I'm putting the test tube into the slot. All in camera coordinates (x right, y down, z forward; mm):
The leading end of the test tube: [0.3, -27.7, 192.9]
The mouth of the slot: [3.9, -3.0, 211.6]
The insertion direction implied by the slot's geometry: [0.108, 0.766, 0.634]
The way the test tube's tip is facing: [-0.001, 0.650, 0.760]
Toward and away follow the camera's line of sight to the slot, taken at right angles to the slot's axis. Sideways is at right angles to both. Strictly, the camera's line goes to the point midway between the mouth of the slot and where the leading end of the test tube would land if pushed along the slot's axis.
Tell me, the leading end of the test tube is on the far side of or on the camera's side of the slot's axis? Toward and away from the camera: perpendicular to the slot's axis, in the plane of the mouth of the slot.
far side
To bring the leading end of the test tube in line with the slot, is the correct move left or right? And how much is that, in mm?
right, 0.2 mm
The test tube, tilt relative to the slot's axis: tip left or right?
left
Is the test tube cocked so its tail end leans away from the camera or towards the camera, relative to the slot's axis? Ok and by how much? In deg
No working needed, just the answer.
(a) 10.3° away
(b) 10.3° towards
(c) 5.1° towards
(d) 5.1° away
b
